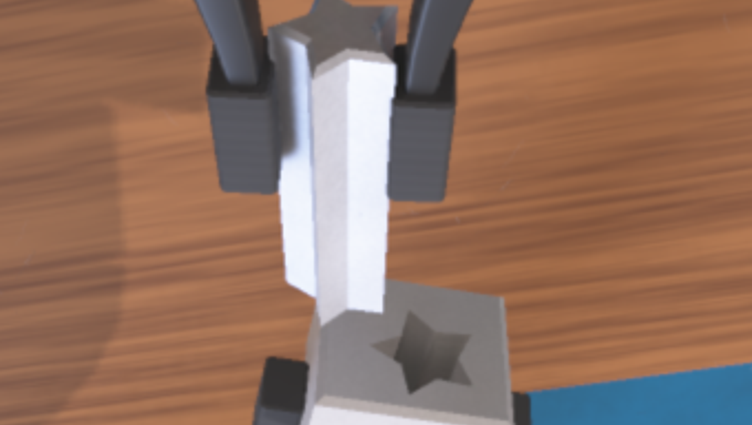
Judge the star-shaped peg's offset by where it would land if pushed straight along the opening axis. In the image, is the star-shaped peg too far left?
Yes

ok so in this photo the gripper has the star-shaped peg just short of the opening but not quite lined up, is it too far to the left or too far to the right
too far to the left

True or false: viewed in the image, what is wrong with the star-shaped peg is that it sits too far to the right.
False

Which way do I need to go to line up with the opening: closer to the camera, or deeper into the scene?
Deeper into the scene.

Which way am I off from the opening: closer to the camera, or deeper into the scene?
Closer to the camera.

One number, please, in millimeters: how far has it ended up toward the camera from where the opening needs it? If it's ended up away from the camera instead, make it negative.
+4 mm

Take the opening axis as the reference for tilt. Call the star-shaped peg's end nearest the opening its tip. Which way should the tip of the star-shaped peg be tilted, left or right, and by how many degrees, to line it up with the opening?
Left, 7 degrees

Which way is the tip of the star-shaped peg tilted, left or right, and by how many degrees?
Right, 7 degrees

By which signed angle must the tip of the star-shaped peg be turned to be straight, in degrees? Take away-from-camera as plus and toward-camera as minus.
-13°

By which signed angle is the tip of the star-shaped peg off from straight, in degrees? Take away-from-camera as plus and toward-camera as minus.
+13°

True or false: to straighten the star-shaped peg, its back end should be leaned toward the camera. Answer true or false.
false
